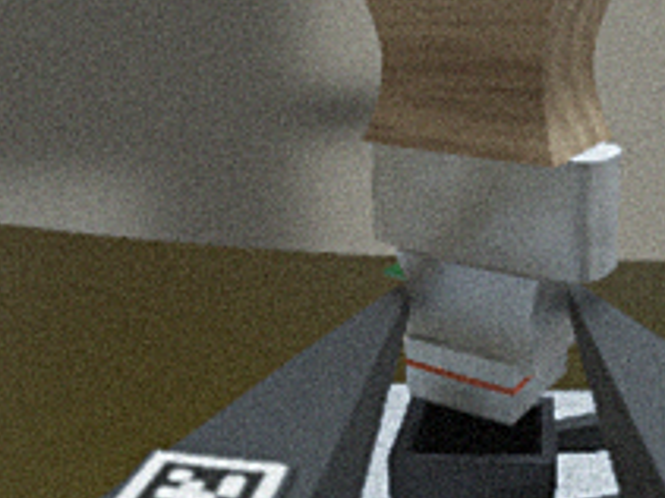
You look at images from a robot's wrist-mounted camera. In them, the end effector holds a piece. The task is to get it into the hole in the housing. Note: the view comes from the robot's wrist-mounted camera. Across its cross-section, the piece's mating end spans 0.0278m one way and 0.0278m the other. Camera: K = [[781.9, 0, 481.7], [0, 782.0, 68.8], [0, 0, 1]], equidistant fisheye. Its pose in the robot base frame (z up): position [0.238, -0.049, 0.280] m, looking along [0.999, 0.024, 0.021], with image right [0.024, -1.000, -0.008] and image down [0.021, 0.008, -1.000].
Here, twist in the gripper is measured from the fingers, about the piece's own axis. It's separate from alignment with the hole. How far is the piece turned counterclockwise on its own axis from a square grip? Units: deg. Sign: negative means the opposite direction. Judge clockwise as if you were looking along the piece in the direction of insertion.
-30.1
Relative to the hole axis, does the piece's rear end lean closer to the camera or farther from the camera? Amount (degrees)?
closer, 7.0°
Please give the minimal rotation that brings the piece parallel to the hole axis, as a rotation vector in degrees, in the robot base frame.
[-1, 7, 0]
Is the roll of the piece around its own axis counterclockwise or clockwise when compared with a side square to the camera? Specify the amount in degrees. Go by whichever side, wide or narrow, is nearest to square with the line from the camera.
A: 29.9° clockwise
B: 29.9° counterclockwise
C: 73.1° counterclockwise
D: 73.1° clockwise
A
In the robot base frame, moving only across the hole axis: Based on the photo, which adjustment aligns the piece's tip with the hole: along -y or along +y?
+y
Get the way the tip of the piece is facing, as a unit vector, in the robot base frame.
[0.14, 0.01, -0.99]
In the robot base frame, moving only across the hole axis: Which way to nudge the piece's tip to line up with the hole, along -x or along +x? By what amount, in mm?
-x, 4 mm
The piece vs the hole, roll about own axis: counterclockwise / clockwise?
clockwise
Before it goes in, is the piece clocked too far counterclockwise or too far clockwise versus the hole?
clockwise
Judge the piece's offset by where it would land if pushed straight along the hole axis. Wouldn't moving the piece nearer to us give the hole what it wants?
Yes
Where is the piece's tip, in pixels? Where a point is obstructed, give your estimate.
(488, 385)
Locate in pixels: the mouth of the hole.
(477, 425)
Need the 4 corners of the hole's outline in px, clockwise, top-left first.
(425, 400), (537, 402), (537, 453), (408, 450)
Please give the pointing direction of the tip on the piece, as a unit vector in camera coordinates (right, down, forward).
[0.00, 0.99, 0.12]
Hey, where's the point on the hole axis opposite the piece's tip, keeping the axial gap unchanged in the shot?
(476, 392)
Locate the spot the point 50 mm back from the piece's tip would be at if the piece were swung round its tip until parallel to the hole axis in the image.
(486, 181)
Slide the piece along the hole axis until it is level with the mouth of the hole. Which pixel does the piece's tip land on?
(489, 417)
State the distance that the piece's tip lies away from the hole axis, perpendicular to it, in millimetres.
5 mm
